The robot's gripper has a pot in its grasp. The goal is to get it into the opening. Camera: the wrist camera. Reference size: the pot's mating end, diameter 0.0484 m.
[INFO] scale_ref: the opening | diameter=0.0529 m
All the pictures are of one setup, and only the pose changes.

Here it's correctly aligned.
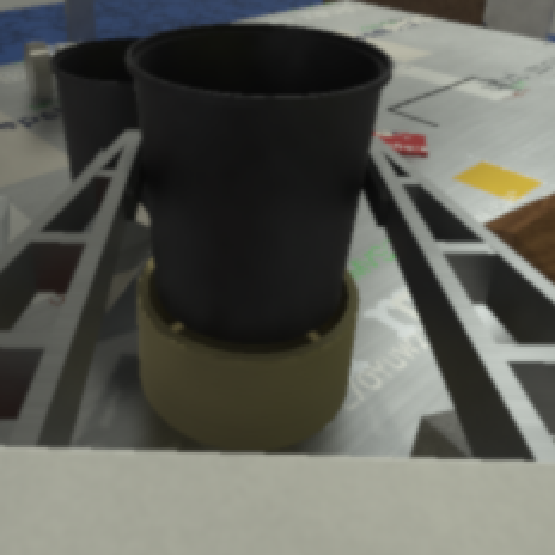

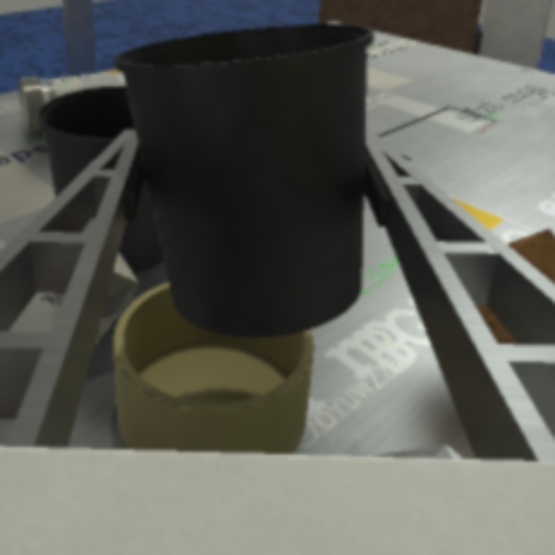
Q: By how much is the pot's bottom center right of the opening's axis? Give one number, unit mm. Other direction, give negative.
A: +14
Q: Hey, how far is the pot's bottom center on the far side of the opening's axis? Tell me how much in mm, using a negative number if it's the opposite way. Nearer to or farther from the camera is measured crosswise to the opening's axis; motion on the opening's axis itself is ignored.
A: -13
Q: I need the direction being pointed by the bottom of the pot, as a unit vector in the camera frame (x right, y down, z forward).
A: [0.11, 0.96, 0.26]

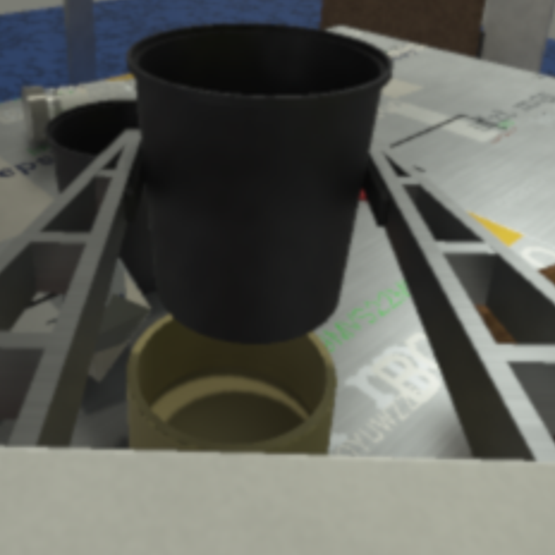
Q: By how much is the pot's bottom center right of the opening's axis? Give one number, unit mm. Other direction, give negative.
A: +3
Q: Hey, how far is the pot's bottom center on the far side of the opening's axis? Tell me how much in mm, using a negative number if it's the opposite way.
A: +2
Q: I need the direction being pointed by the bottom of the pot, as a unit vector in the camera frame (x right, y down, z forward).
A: [-0.02, 0.92, 0.40]

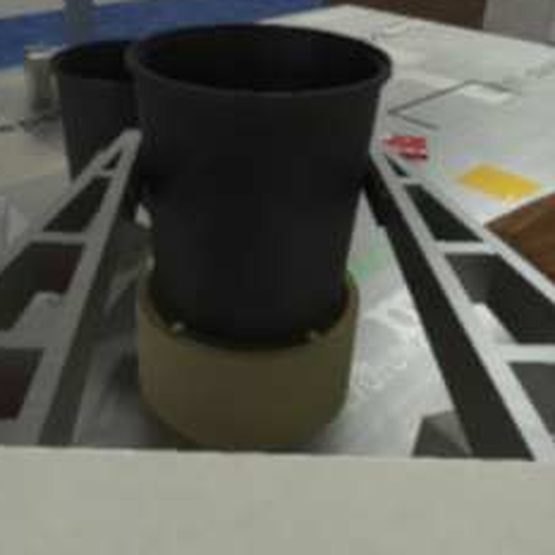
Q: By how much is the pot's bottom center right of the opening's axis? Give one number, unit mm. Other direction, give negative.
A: 0
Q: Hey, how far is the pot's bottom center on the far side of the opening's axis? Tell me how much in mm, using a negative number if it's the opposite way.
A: 0
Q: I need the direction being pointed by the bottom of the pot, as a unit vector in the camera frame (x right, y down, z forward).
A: [-0.02, 0.92, 0.39]

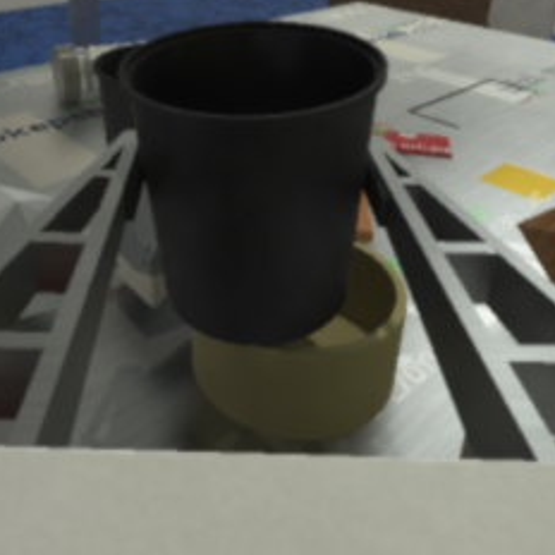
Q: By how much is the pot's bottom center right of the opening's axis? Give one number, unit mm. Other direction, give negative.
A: -11
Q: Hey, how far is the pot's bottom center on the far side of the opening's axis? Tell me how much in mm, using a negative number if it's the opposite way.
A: -6
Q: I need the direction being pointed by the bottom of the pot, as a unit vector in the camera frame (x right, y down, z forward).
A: [0.05, 0.89, 0.46]

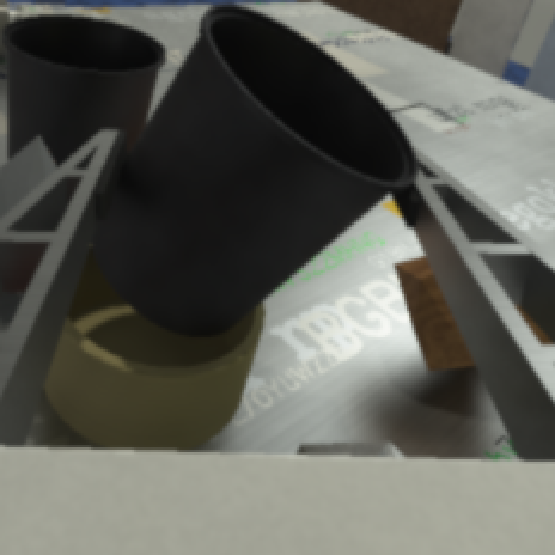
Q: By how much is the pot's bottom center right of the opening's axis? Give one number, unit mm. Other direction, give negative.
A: +1
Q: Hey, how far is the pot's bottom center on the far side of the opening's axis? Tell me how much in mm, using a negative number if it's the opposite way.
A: +3
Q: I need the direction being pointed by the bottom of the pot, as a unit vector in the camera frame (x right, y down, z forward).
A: [-0.55, 0.70, 0.45]

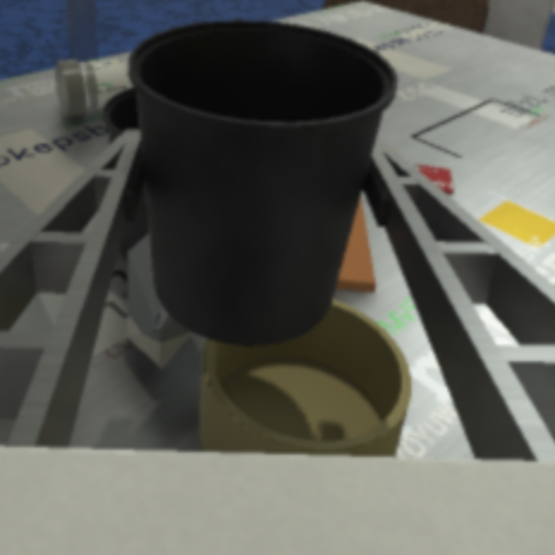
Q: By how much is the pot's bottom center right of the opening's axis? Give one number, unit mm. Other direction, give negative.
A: -20
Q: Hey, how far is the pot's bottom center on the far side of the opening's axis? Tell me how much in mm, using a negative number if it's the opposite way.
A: +1
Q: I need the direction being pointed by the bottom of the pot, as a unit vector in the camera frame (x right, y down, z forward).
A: [-0.04, 0.88, 0.48]
